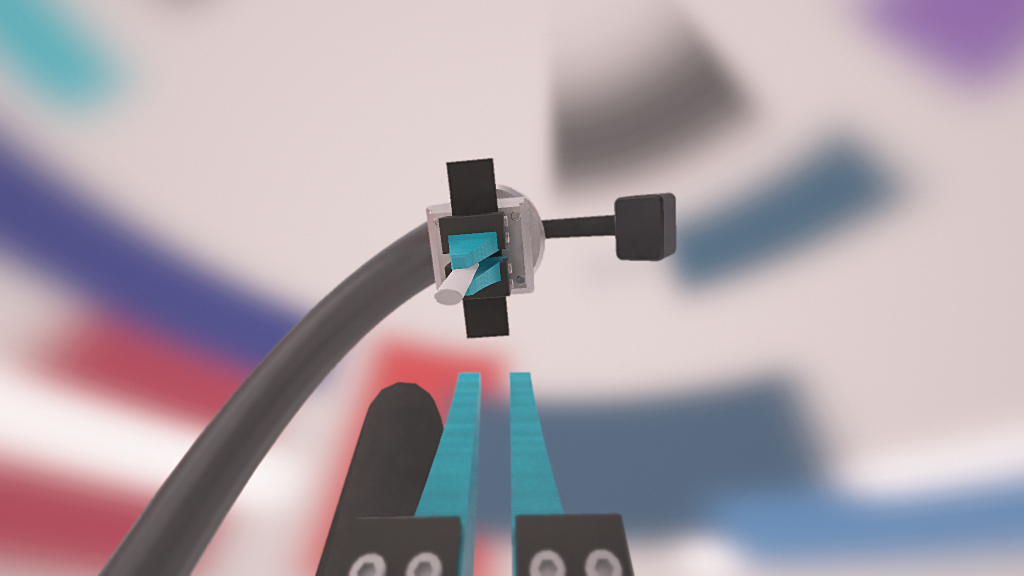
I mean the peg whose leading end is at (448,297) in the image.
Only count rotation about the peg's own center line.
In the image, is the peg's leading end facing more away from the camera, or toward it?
toward
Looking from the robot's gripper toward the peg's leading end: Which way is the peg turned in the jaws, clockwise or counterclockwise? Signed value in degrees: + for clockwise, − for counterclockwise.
-10
